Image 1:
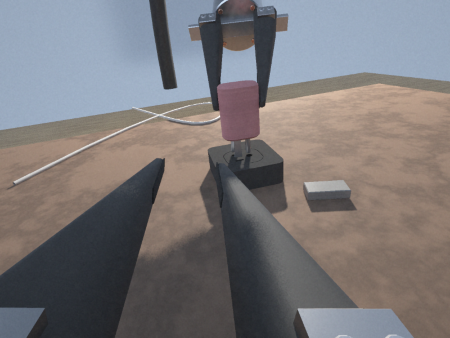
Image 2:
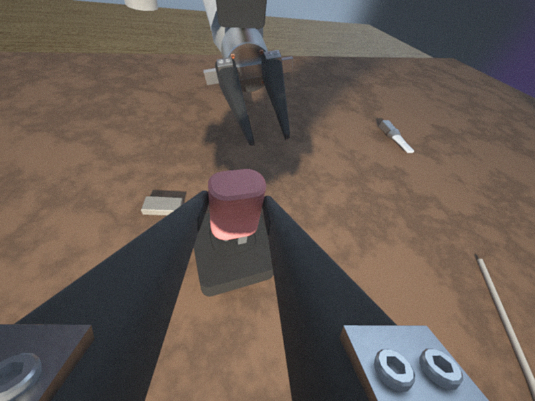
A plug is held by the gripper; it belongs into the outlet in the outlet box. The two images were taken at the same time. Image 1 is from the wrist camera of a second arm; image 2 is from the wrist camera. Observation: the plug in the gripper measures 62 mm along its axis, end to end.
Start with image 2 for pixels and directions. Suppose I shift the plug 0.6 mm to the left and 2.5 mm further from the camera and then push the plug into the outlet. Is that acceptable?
Yes. It's already straight, so go ahead.
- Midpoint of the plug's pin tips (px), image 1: (242, 153)
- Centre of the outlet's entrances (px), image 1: (243, 156)
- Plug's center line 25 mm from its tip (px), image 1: (240, 127)
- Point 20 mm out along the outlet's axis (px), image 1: (241, 135)
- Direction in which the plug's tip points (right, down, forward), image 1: [0.10, 0.89, 0.45]
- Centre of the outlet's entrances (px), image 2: (232, 235)
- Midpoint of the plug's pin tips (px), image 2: (233, 237)
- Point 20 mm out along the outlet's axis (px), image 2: (233, 221)
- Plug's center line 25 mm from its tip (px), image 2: (235, 218)
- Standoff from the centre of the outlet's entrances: 1.8 mm
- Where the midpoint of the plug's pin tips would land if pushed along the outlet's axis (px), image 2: (233, 238)
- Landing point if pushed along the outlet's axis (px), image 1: (242, 155)
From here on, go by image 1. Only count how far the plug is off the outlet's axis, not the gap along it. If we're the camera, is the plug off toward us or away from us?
away from us
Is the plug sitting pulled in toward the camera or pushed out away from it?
Pushed out away from the camera, 2.6 mm.
